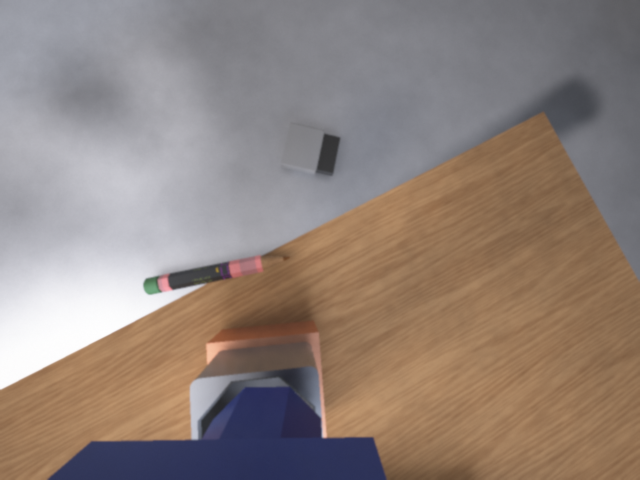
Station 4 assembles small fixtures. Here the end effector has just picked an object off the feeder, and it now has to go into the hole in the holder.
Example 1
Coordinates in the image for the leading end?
(267, 441)
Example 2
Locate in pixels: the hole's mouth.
(258, 438)
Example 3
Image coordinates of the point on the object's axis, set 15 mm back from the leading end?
(259, 475)
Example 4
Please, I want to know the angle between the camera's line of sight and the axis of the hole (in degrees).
30°
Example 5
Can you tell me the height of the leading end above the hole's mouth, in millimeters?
8.0 mm
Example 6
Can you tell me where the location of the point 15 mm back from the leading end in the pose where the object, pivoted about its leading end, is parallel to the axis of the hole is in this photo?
(263, 471)
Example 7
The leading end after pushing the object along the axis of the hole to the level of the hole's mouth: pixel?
(269, 428)
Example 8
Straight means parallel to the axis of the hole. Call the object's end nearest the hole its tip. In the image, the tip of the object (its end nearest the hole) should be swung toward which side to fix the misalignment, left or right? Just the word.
left
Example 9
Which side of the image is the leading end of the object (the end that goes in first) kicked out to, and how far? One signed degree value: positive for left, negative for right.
-4°
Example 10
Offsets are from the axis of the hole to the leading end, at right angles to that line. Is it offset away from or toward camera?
Toward
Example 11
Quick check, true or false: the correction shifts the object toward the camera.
False
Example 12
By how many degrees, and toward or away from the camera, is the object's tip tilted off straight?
4 degrees, toward the camera.
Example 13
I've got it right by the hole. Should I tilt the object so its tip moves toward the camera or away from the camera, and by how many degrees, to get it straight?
Tip away from the camera, 4°
